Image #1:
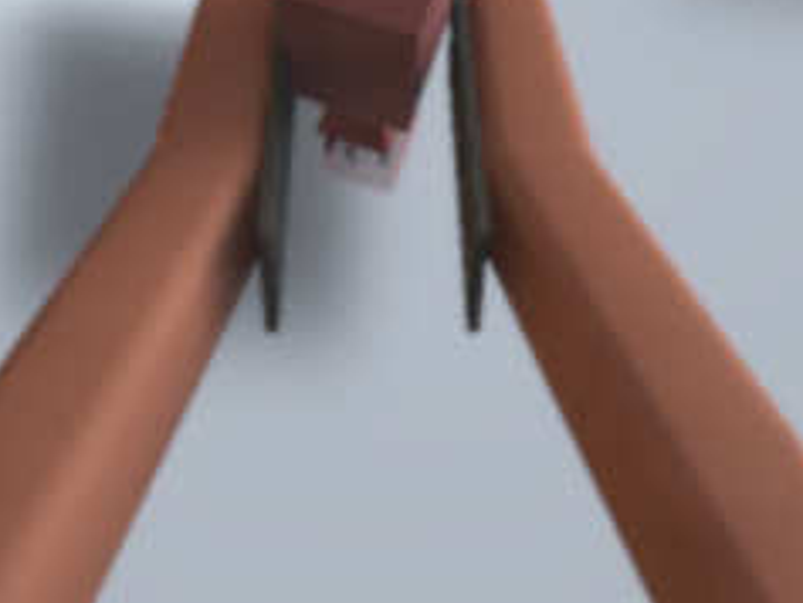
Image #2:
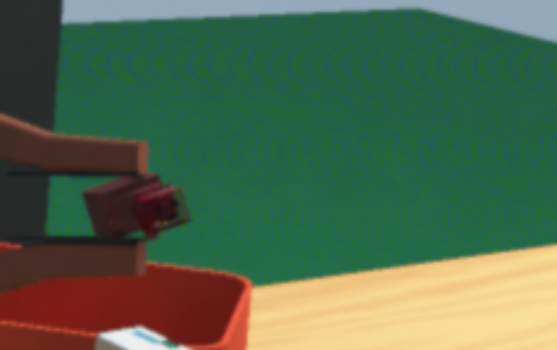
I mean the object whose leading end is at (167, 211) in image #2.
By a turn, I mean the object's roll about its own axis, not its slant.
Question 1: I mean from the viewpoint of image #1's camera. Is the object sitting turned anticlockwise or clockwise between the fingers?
clockwise
